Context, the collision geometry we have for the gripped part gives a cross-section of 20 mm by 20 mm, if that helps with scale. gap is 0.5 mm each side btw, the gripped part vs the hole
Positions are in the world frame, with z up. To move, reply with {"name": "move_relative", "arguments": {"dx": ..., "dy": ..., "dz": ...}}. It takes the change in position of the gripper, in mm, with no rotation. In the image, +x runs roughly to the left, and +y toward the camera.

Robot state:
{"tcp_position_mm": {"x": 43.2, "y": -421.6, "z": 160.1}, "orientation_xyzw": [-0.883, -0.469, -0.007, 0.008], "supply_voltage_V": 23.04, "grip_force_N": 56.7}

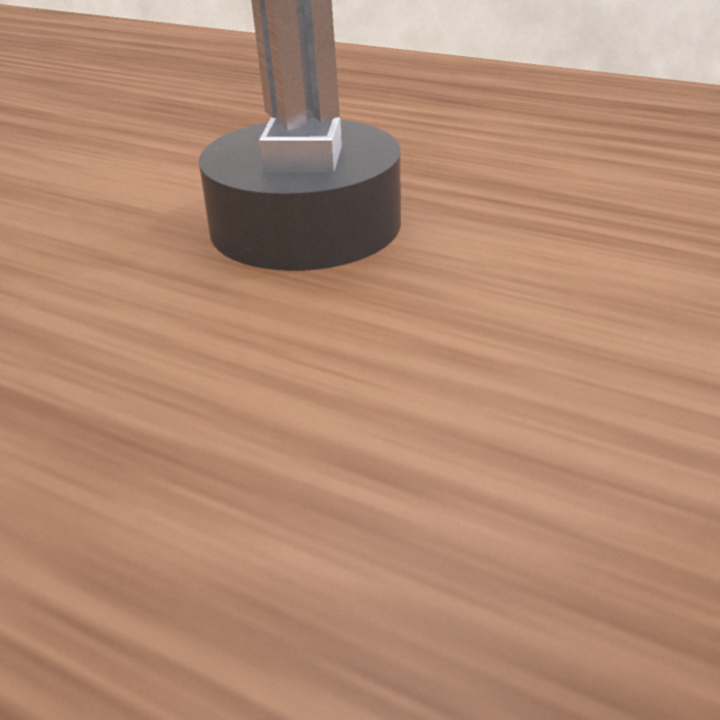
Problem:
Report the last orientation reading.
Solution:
[-0.883, -0.469, -0.007, 0.008]
